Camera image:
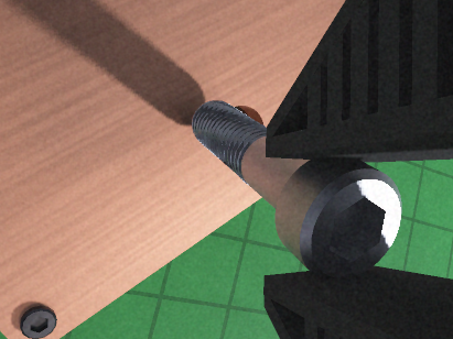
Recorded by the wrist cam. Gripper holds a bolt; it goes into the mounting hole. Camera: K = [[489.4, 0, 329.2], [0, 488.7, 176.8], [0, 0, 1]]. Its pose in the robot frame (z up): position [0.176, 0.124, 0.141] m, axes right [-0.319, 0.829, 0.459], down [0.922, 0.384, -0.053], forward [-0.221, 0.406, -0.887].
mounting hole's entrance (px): [242, 129]
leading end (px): [214, 122]
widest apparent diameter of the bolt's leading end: 46 px
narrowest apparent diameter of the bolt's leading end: 43 px
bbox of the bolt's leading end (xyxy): [191, 100, 236, 144]
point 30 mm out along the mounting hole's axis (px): [313, 141]
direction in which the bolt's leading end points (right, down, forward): [-0.53, -0.34, 0.78]
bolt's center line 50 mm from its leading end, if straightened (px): [364, 144]
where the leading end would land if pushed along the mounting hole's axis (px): [205, 121]

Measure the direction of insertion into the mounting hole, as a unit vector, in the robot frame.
[-0.13, -0.19, -0.97]

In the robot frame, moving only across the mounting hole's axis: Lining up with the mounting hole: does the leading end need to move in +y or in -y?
+y

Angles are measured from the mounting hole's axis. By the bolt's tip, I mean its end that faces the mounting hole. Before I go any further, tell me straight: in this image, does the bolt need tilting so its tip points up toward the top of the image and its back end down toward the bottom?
No

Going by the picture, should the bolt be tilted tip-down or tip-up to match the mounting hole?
tip-down

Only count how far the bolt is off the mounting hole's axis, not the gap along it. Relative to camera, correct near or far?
Far

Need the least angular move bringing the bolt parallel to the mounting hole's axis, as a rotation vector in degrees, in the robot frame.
[4, -11, 2]
